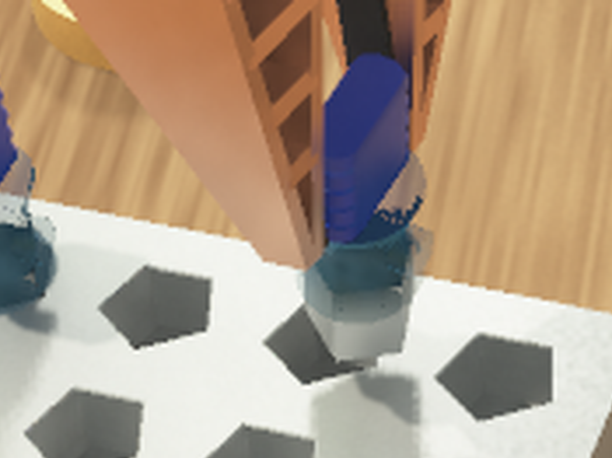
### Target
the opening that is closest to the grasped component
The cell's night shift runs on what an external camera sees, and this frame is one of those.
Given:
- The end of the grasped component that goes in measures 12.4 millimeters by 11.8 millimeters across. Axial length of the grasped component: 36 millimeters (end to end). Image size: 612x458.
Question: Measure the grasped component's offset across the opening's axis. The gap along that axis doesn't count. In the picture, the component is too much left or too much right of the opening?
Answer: Too much right

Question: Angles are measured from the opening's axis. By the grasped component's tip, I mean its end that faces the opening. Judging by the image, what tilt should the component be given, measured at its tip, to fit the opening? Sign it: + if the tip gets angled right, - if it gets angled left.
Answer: 3°

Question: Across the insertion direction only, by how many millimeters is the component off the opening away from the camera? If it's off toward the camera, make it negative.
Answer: -2.9 mm

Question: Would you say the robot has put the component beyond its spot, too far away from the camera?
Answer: No

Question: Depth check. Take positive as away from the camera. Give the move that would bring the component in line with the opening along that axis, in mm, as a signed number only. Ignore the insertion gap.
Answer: +2.9

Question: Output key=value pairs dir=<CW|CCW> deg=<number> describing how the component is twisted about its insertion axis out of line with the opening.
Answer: dir=CW deg=8

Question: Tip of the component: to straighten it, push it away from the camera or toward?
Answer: Toward
